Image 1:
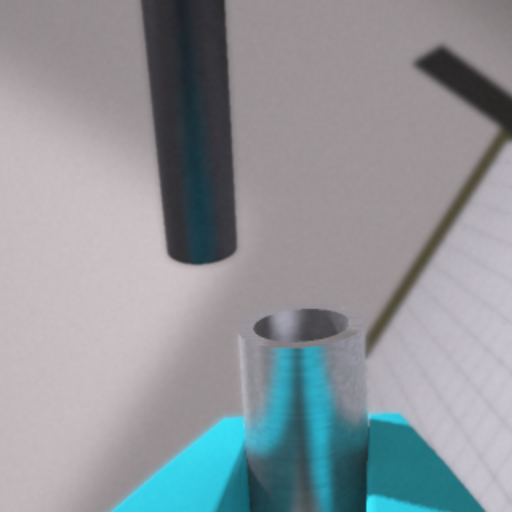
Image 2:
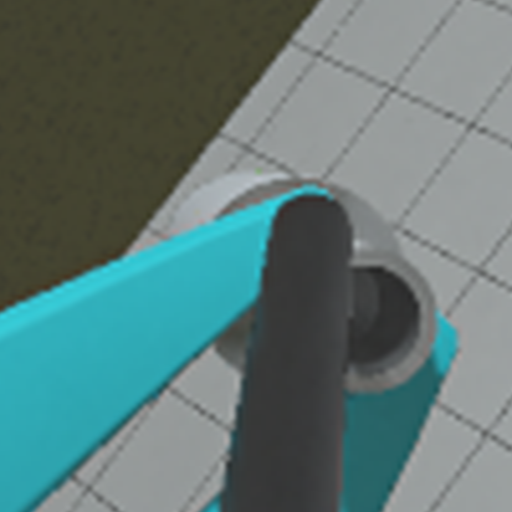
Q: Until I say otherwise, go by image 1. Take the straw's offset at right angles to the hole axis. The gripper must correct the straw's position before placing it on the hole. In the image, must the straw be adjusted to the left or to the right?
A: To the right
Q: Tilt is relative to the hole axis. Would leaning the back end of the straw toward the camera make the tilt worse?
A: Yes
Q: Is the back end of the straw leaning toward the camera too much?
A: Yes
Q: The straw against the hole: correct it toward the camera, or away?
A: toward the camera
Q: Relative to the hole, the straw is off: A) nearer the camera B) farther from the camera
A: B
